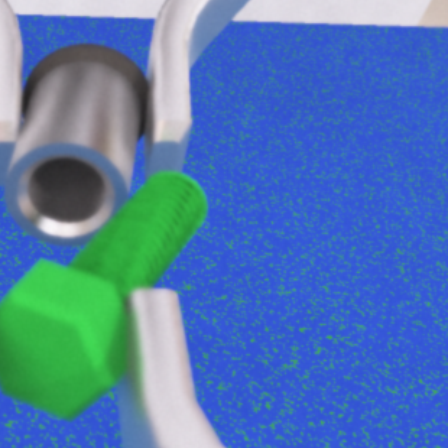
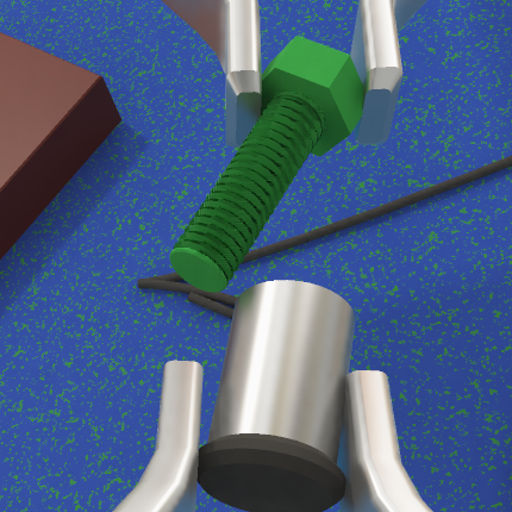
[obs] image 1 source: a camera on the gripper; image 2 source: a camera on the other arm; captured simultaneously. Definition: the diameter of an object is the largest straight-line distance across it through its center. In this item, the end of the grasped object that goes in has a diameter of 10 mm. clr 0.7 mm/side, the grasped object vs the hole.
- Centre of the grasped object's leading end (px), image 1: [174, 202]
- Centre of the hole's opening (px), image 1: [65, 196]
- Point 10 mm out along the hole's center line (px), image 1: [56, 237]
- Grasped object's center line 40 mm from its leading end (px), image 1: [41, 358]
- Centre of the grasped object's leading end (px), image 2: [196, 272]
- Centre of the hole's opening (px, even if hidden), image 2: [294, 316]
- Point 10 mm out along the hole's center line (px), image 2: [303, 260]
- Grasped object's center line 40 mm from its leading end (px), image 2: [319, 81]
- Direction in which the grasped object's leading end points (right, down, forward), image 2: [-0.50, 0.82, -0.28]
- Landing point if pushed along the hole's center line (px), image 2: [192, 289]
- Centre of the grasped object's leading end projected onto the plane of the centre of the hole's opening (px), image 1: [175, 189]
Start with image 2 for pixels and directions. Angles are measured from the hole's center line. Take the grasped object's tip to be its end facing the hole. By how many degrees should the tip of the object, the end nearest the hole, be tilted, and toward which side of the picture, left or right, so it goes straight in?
19° to the right
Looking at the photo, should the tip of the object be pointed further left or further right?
It should be pointed further right.
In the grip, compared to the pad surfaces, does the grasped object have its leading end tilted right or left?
Left
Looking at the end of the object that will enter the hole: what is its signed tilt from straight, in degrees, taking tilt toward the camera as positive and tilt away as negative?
-6°
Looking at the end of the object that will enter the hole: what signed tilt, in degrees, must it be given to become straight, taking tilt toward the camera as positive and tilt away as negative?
6°
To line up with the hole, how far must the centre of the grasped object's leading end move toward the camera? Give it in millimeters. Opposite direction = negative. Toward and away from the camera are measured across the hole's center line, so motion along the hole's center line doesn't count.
-2.0
